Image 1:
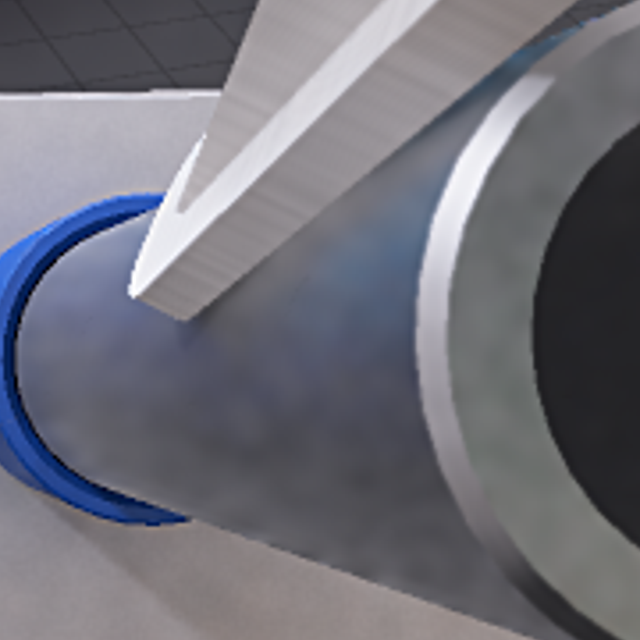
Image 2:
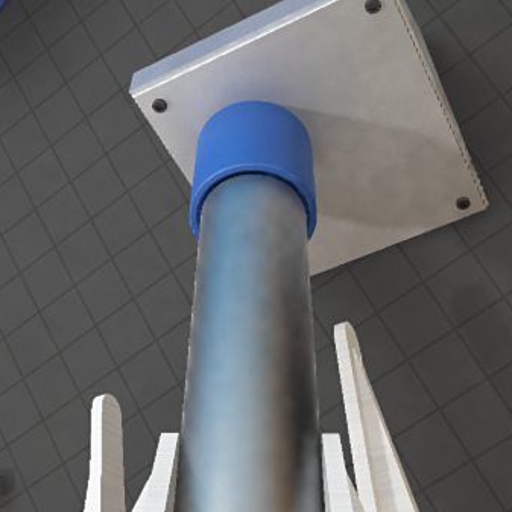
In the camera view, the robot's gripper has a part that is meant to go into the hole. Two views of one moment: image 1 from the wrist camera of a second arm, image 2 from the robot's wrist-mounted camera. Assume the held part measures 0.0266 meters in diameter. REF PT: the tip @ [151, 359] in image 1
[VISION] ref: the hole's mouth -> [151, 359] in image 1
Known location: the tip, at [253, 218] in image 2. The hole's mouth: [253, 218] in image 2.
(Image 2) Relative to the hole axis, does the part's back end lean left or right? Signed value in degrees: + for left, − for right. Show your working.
Tip at [253, 218]
50 mm back along its center line: [251, 357]
If it were straight, that would be at [251, 357]
The difference has a component of 0.0 px right
At about 4.77 px/mm, that's 0.0 / 4.77 = 0.0 mm
Its back end leans asin(0.0 / 50) = 0° that way
Final answer: 0
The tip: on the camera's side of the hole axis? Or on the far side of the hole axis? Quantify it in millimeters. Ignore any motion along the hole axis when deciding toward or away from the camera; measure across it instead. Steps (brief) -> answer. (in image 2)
Tip at [253, 218], hole at [253, 218]
Gap along the axis ≈ 0.1 mm
Pushed straight in, it lands at [253, 218]
Its miss has a component of 0.0 px away from the camera
Scale that way ≈ 3.2 px/mm
Offset = 0.0 / 3.2 = 0.0 mm
Final answer: 0.0 mm
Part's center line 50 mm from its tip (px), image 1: [294, 354]
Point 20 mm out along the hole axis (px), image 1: [197, 357]
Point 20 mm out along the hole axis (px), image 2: [252, 267]
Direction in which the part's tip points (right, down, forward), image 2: [0.02, -0.60, 0.80]
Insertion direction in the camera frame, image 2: [0.02, -0.60, 0.80]
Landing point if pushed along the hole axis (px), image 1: [151, 359]
